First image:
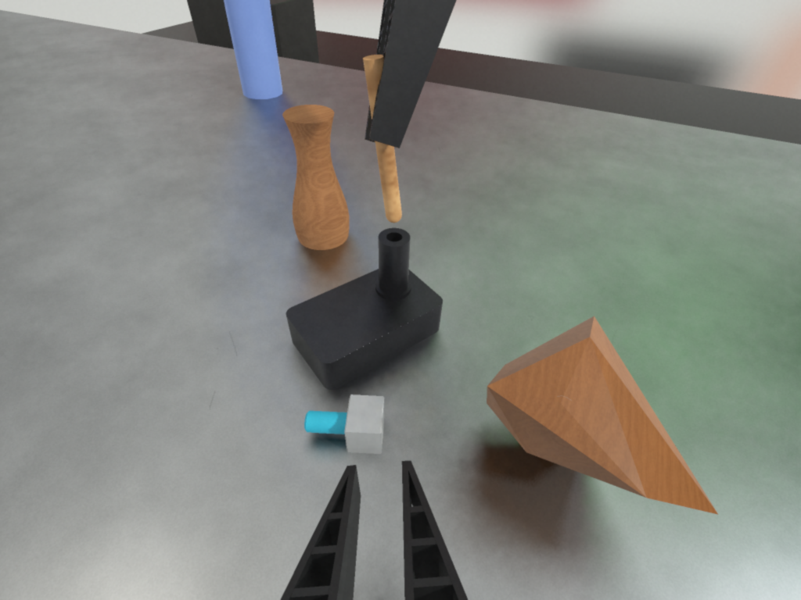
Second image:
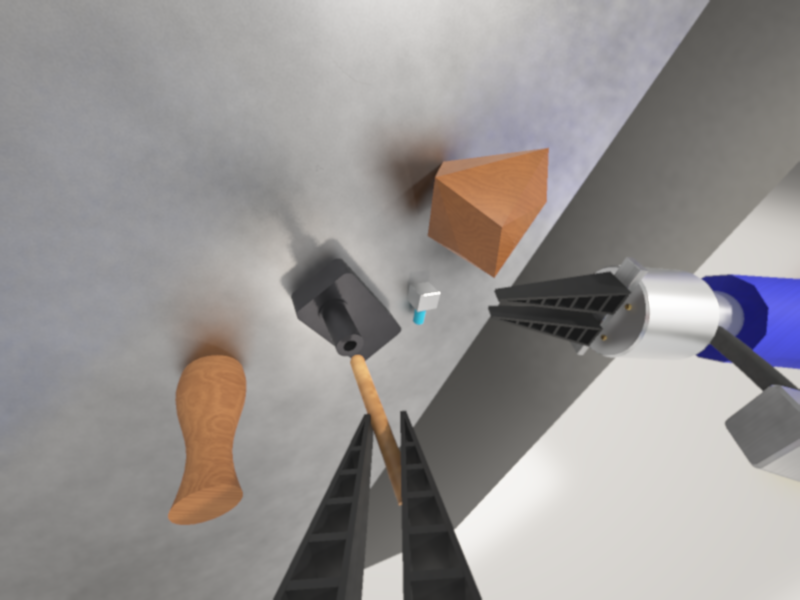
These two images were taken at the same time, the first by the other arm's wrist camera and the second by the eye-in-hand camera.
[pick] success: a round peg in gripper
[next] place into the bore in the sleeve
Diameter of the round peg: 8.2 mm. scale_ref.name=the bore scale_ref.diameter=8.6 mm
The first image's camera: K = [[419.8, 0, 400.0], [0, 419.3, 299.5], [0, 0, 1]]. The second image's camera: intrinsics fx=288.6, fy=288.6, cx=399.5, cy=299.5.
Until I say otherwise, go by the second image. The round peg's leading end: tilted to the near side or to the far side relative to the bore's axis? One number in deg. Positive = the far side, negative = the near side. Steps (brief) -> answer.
Leading end at (355, 356)
50 mm back along its center line: (386, 440)
If it were straight, that would be at (391, 431)
The difference has a component of 5.9 px to the far side
At about 1.05 px/mm, that's 5.9 / 1.05 = 5.6 mm
Its back end leans asin(5.6 / 50) = 6° that way, so its leading end points to the near side
=> -6
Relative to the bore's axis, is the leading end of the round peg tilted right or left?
Right
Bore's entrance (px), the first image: (394, 236)
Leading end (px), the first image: (394, 221)
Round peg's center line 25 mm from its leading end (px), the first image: (388, 175)
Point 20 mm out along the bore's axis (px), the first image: (395, 203)
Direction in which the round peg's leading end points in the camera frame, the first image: [0.10, 0.74, 0.66]
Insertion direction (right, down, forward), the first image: [-0.03, 0.72, 0.69]
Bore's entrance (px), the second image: (350, 345)
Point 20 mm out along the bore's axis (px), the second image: (361, 369)
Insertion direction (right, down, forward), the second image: [-0.43, -0.53, 0.73]
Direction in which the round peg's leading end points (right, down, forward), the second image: [-0.39, -0.64, 0.66]
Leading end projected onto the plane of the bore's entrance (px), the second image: (350, 345)
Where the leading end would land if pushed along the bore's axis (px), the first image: (394, 236)
